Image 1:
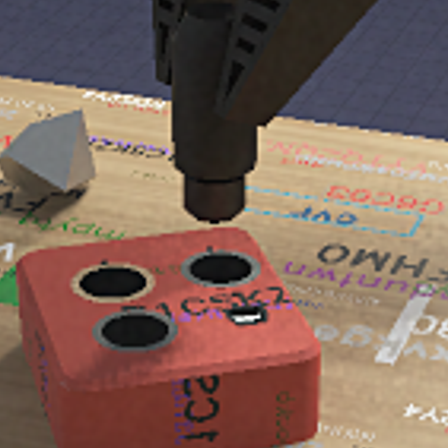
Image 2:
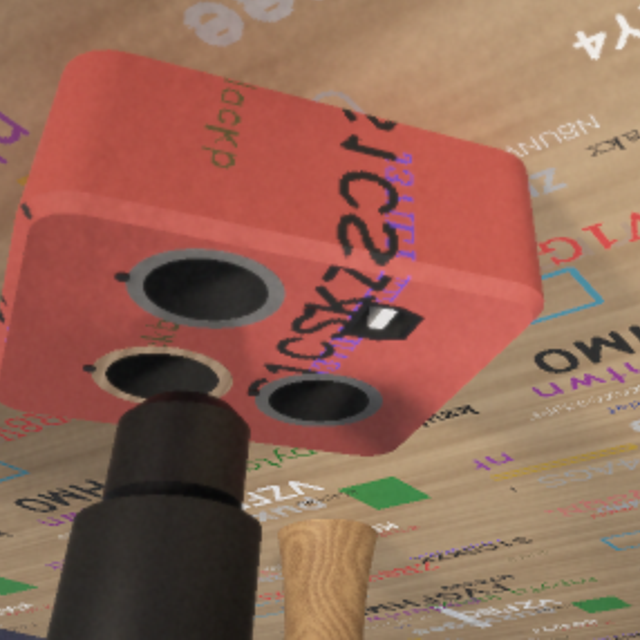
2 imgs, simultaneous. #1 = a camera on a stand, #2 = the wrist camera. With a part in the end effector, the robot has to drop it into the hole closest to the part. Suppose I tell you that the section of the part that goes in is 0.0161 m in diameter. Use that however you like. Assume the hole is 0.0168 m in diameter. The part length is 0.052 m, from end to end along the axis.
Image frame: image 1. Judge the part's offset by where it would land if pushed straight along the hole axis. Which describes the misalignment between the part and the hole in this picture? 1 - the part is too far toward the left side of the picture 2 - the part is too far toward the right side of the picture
1
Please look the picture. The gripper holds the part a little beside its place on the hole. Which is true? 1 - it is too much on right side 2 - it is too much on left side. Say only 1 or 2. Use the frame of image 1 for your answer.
2
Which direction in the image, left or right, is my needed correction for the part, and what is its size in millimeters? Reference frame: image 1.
Right, 2 mm
